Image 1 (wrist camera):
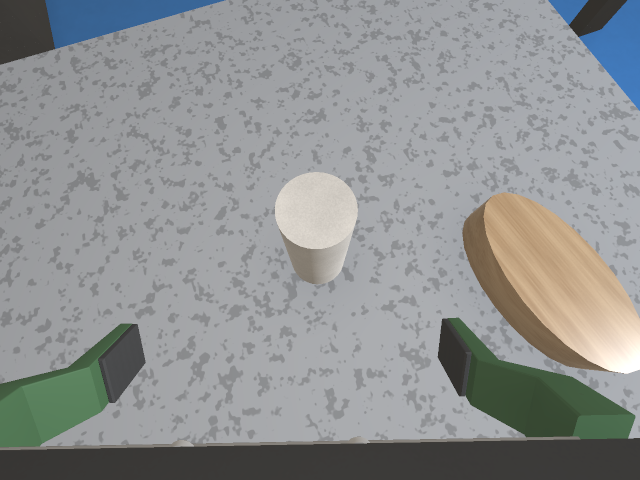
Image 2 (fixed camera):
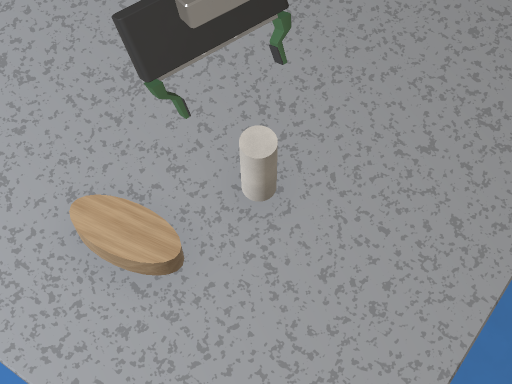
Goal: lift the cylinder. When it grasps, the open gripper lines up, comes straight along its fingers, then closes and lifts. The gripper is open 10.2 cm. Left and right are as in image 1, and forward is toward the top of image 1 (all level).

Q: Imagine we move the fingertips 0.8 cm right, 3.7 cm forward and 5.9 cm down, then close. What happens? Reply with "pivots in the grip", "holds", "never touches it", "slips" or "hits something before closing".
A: slips

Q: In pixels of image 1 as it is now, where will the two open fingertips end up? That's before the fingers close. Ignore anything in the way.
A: [224, 272] and [409, 269]

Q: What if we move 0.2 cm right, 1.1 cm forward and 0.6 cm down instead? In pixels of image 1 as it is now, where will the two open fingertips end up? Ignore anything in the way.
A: [160, 311] and [435, 306]

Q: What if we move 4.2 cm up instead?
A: [44, 344] and [504, 336]
